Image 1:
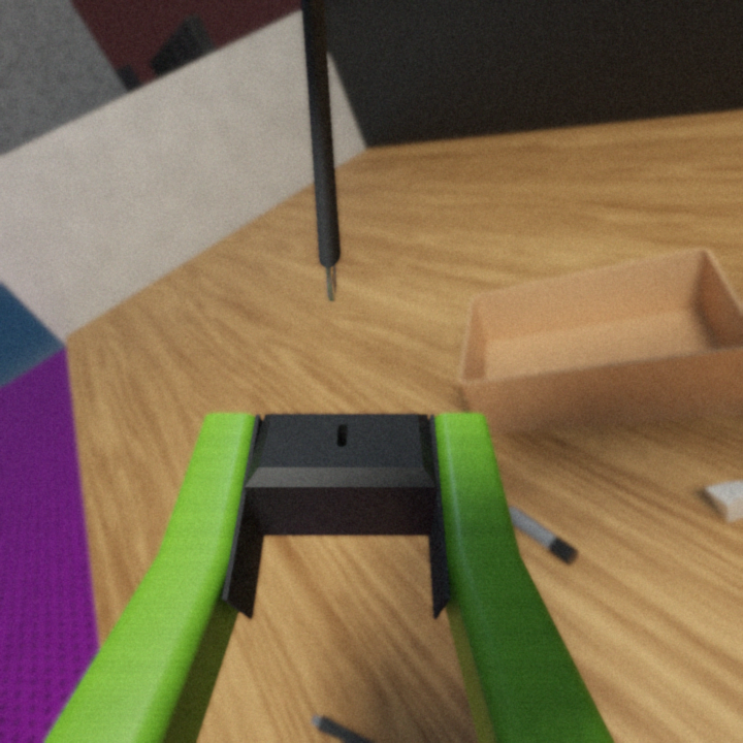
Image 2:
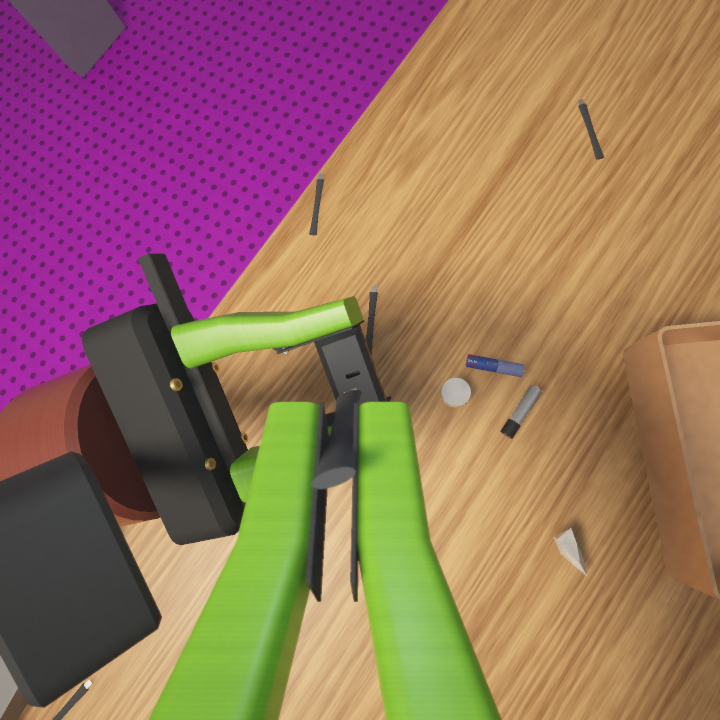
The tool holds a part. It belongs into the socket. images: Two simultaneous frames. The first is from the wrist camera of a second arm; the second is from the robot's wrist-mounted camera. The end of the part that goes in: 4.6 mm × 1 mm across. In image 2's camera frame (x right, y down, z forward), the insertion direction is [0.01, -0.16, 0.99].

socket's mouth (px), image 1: (342, 435)
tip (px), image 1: (332, 294)
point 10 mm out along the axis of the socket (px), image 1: (339, 390)
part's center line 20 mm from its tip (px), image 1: (321, 128)
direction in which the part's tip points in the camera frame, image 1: [0.00, 0.78, 0.63]
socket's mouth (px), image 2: (353, 374)
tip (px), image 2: (349, 391)
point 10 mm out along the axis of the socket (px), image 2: (351, 380)
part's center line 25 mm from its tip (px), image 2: (345, 414)
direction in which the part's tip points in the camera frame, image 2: [0.01, -0.16, 0.99]
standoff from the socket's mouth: 27 mm
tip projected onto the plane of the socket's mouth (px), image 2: (353, 374)
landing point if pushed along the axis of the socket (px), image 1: (342, 434)

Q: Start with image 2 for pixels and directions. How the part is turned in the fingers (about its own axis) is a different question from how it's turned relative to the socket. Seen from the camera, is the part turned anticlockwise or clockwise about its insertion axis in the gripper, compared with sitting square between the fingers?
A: Anticlockwise

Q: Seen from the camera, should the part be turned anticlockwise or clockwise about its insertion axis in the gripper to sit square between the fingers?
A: Clockwise

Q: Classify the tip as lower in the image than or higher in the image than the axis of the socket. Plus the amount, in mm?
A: 0 mm
